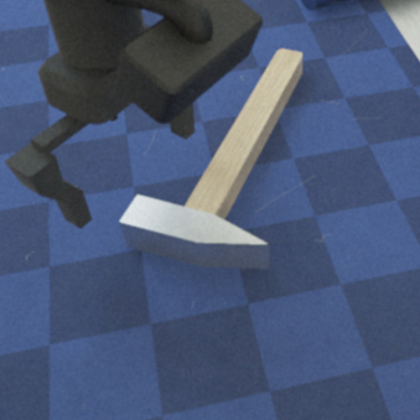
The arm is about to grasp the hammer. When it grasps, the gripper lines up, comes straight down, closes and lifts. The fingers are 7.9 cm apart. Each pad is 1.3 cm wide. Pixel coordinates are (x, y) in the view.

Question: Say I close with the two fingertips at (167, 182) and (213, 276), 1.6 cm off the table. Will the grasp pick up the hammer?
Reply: Yes
